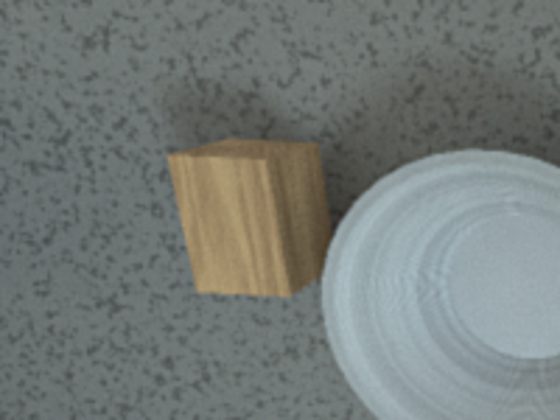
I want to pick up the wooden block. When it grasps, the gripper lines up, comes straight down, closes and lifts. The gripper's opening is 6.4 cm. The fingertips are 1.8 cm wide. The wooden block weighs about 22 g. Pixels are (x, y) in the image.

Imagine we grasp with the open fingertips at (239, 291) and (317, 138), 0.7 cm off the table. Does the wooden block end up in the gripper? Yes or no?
Yes
